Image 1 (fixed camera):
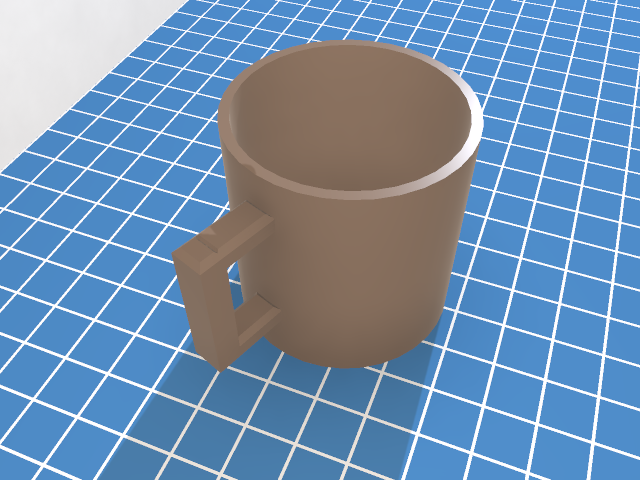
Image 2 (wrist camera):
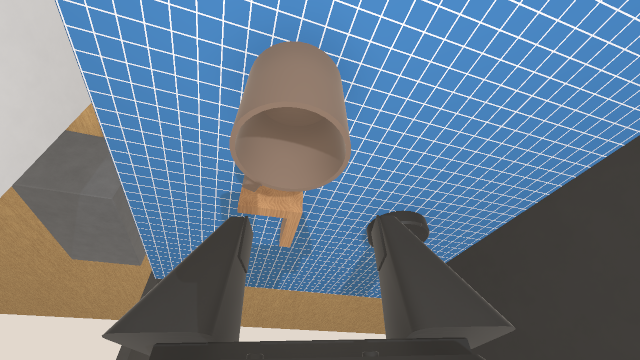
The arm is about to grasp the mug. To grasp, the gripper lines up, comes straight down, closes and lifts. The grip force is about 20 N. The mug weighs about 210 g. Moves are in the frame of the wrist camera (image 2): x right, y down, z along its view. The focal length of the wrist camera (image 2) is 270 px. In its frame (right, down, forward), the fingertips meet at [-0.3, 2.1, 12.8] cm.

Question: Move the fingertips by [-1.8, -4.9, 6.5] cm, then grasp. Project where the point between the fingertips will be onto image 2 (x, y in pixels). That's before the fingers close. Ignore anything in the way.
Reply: [290, 140]

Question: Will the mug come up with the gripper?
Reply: No
